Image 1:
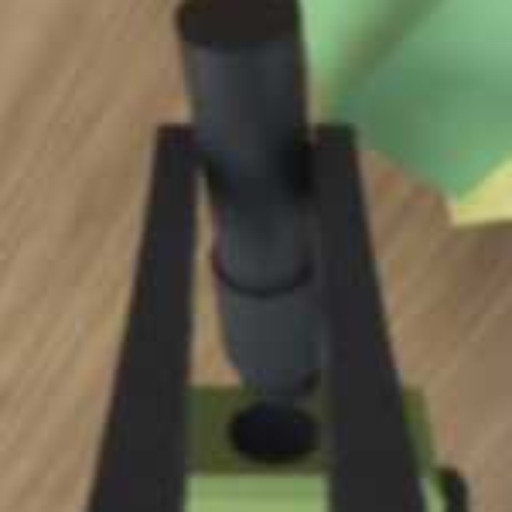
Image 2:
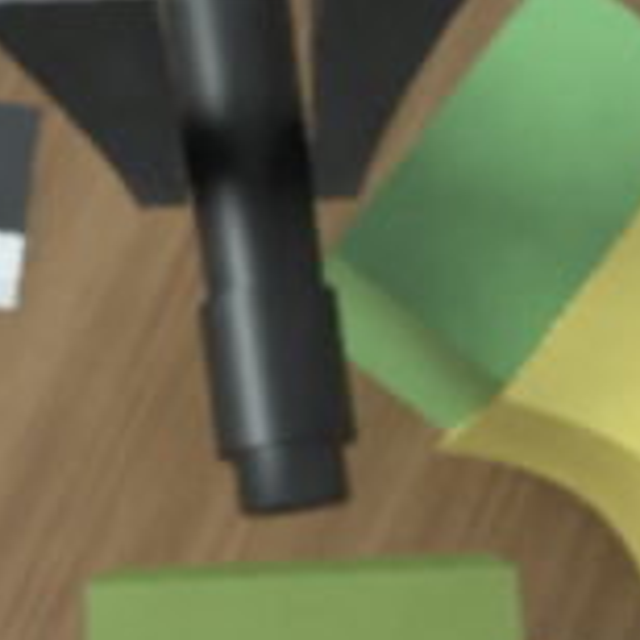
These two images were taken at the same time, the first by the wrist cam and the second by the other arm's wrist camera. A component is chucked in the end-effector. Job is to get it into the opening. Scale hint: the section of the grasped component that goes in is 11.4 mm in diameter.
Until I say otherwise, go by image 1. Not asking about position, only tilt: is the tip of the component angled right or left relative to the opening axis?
right
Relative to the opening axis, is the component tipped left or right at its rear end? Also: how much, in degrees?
left, 5.2°
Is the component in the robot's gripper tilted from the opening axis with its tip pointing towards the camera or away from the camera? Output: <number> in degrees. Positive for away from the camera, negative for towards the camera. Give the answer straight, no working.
13.0
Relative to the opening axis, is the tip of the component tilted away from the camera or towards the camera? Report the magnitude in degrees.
away, 13.0°
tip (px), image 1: (282, 370)
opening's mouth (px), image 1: (273, 431)
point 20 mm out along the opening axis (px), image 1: (274, 301)
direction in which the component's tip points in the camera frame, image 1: [0.10, 0.85, 0.51]
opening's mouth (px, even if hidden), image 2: (288, 584)
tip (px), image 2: (296, 509)
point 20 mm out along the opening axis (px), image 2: (280, 394)
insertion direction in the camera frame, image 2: [0.04, 0.93, -0.37]
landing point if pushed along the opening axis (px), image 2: (299, 588)
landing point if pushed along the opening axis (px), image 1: (281, 422)
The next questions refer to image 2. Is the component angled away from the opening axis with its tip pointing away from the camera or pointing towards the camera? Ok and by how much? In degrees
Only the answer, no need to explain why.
away, 12.9°
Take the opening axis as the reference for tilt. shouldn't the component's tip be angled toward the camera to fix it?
yes
